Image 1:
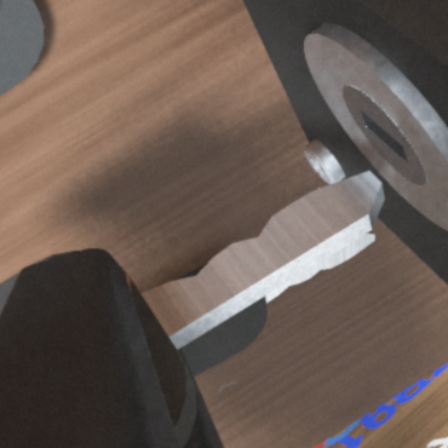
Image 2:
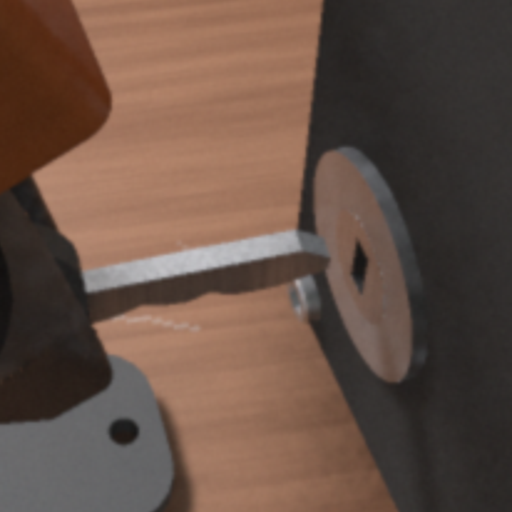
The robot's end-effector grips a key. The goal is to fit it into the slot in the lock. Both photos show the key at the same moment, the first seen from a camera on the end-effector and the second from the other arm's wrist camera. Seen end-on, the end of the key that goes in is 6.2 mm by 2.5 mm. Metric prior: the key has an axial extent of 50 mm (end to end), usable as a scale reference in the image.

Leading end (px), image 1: [377, 184]
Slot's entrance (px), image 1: [383, 135]
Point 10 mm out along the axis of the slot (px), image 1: [300, 197]
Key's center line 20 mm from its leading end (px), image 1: [197, 295]
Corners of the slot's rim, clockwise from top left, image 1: [359, 108], [402, 145], [408, 163], [365, 125]
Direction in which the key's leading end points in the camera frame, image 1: [0.85, -0.52, 0.02]
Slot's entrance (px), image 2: [359, 267]
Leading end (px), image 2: [326, 252]
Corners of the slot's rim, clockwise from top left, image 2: [357, 236], [369, 259], [362, 296], [351, 274]
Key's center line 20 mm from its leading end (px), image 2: [130, 291]
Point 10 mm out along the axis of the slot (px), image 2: [268, 293]
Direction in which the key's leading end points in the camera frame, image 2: [0.98, -0.19, 0.05]
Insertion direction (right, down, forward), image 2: [0.95, -0.27, 0.14]
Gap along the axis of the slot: 4.0 mm
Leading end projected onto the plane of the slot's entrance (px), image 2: [363, 242]
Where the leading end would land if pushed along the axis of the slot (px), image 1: [411, 159]
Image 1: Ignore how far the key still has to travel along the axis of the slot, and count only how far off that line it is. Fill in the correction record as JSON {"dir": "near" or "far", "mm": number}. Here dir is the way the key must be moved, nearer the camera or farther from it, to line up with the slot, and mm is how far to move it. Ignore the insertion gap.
{"dir": "far", "mm": 2.5}
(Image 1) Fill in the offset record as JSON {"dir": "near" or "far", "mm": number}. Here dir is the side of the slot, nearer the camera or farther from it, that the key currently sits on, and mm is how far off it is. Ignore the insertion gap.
{"dir": "near", "mm": 2.5}
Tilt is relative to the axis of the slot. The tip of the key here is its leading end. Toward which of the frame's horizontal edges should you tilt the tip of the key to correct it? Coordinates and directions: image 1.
Toward the top edge
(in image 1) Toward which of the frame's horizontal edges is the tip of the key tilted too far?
Toward the bottom edge
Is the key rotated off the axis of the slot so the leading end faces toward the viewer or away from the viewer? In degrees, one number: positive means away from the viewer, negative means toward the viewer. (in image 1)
5
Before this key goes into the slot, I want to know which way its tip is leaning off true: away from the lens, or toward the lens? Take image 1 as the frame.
Away from the lens
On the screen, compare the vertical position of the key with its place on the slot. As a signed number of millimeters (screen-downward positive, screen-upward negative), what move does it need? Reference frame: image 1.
-3.4 mm
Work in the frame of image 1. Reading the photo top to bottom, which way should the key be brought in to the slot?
Toward the top
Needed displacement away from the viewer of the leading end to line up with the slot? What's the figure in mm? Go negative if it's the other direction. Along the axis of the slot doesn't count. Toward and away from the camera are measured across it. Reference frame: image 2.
3.5
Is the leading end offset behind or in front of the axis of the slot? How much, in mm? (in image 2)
In front, 3.5 mm
